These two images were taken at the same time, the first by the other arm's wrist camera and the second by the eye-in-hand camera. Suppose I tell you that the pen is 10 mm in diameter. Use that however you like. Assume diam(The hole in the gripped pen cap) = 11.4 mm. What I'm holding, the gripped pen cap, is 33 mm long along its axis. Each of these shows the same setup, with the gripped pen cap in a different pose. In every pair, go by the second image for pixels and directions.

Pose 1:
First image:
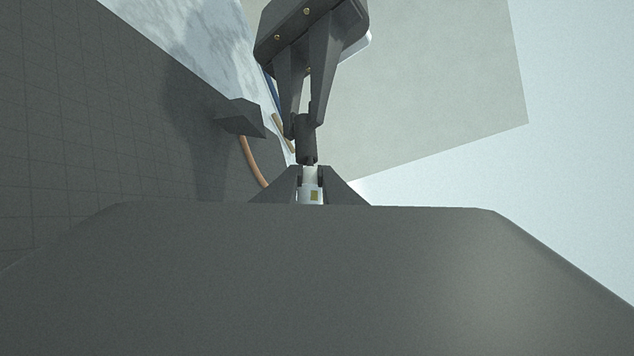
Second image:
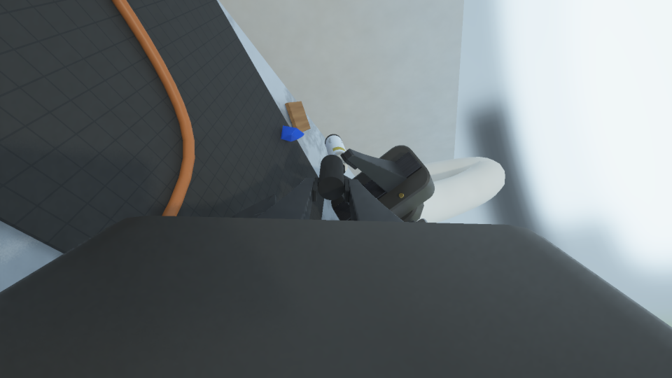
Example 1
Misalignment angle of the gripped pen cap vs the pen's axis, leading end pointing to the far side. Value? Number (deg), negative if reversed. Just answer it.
2
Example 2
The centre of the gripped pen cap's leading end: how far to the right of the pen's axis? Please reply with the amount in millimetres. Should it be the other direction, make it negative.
-6.1
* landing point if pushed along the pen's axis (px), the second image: [331, 164]
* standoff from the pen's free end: 1.0 mm

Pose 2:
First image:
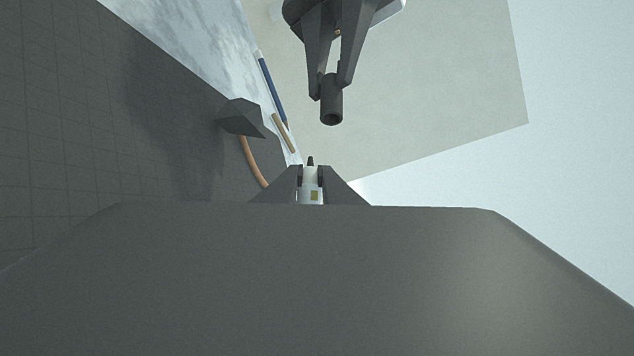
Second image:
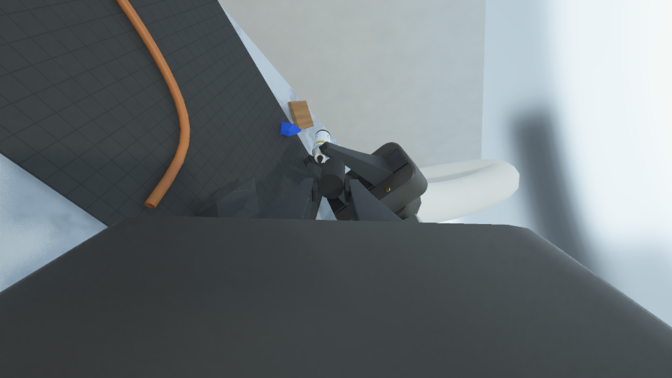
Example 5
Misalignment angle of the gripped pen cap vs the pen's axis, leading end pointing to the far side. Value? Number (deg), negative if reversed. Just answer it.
6
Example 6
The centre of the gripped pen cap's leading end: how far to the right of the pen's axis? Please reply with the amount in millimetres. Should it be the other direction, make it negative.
10.9
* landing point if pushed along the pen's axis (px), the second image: [334, 153]
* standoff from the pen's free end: 26.2 mm

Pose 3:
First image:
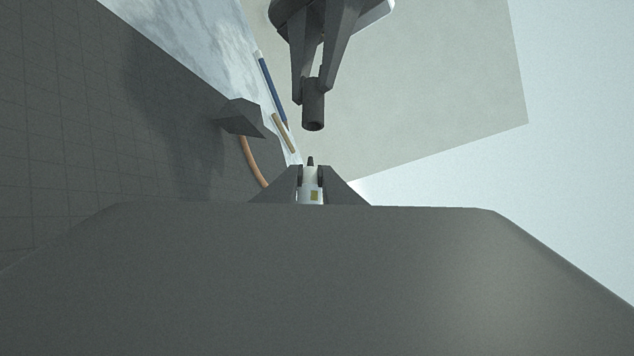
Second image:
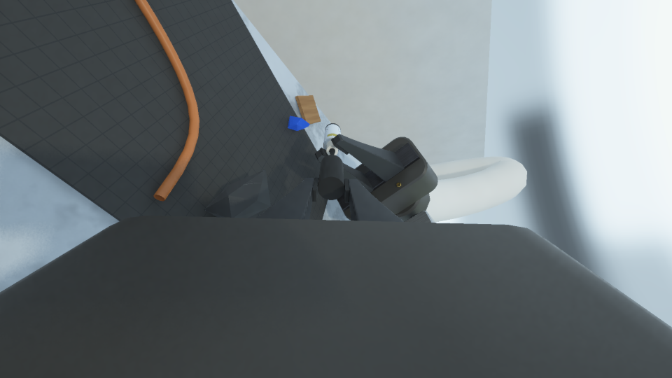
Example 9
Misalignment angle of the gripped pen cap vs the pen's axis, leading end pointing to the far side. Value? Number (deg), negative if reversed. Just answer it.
0
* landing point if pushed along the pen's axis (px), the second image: [332, 152]
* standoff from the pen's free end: 22.7 mm
